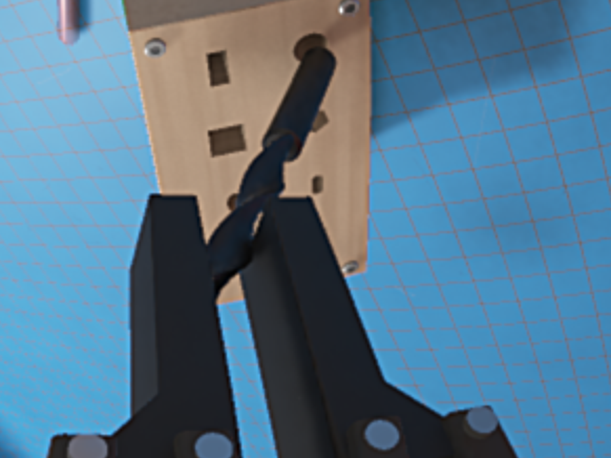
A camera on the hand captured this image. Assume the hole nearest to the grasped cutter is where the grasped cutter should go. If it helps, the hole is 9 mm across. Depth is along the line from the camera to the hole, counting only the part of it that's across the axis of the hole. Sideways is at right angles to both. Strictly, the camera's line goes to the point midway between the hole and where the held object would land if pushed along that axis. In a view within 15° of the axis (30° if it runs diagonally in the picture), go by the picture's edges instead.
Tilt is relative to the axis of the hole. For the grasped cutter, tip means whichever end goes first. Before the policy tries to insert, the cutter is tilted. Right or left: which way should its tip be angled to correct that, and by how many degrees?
Left, 22 degrees
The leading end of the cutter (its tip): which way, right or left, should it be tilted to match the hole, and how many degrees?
Left, 22°
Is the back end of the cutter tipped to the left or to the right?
left
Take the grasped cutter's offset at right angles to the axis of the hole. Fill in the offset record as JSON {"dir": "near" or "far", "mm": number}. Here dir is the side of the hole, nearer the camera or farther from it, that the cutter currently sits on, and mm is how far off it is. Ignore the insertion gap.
{"dir": "far", "mm": 2.5}
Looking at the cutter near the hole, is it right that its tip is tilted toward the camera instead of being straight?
No
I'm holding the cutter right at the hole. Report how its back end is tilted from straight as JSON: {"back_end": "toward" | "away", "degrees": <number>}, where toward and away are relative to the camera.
{"back_end": "toward", "degrees": 19}
